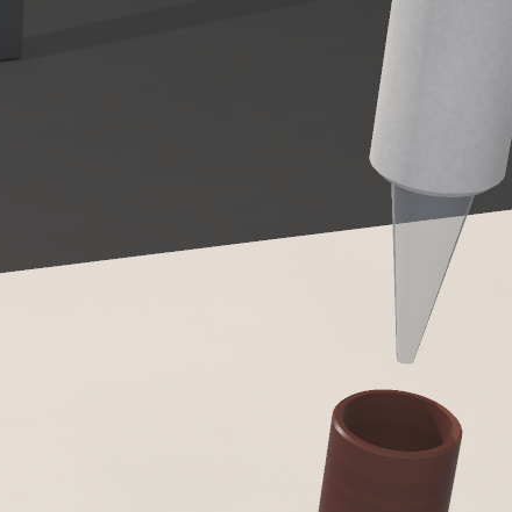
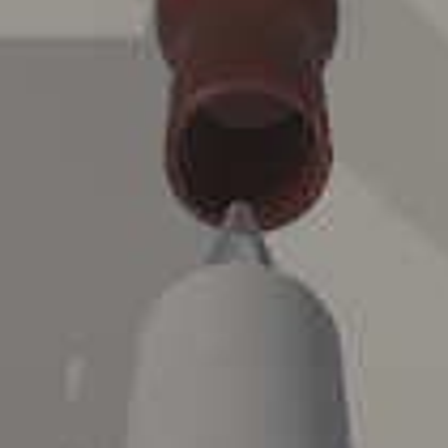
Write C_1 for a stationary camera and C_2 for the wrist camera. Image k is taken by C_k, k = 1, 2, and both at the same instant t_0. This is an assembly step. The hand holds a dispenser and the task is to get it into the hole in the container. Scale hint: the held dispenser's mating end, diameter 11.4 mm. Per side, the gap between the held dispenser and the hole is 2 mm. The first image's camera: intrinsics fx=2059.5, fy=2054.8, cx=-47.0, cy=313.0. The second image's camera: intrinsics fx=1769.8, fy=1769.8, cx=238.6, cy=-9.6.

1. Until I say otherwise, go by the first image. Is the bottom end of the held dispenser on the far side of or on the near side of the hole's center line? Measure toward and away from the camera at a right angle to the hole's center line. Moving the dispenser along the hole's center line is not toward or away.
near side
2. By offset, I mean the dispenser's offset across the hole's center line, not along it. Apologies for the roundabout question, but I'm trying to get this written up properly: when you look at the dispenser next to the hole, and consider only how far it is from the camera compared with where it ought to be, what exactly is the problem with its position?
It's too close to the camera
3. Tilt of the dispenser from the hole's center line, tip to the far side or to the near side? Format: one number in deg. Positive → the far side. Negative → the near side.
0.0
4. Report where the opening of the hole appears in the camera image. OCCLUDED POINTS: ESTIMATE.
(397, 421)
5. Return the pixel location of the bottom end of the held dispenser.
(405, 359)
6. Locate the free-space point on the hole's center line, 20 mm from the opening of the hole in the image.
(417, 295)
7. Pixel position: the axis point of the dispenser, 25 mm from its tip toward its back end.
(431, 194)
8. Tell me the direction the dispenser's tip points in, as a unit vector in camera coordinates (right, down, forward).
[-0.03, 0.87, 0.49]
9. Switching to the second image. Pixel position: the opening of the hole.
(247, 158)
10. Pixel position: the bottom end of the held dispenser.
(239, 212)
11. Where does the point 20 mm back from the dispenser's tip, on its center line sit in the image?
(239, 304)
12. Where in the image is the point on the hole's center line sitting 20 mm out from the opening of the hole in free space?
(248, 239)
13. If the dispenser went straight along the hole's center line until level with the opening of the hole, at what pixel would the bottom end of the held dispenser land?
(240, 170)
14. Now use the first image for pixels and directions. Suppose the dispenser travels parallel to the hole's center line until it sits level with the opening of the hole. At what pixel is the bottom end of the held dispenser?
(394, 426)
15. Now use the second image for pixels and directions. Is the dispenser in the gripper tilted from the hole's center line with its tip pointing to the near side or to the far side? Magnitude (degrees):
0.0°
